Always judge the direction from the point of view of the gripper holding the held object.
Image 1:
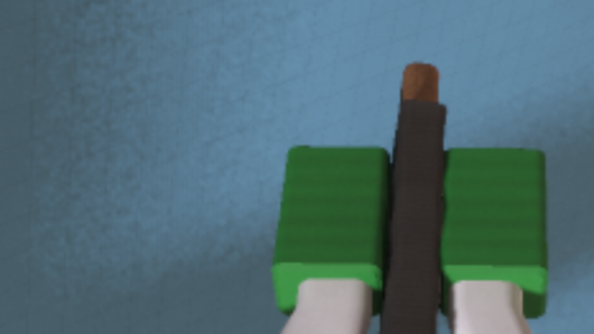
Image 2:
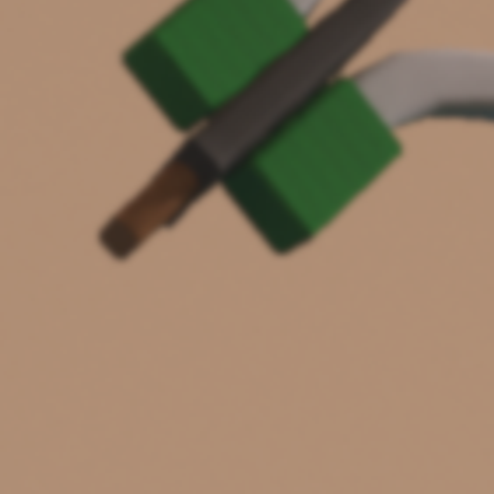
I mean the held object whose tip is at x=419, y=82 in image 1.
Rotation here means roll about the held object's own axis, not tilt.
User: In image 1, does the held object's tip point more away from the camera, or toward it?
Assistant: Away

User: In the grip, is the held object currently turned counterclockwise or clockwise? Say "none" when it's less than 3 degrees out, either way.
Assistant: Clockwise

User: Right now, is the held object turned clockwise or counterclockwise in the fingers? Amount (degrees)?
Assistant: Clockwise, 8 degrees
